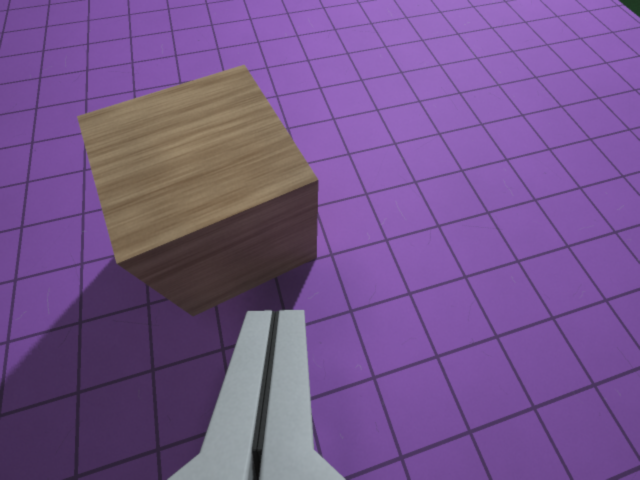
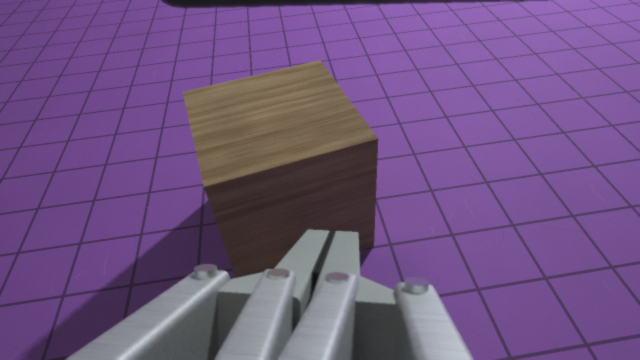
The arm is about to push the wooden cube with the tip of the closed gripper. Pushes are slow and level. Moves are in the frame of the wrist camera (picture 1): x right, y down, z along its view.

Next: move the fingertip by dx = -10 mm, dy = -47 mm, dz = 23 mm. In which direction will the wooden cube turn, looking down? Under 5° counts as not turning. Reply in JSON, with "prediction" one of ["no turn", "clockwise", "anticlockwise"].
{"prediction": "anticlockwise"}

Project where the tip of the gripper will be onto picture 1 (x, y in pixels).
(257, 186)

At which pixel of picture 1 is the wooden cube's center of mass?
(217, 198)
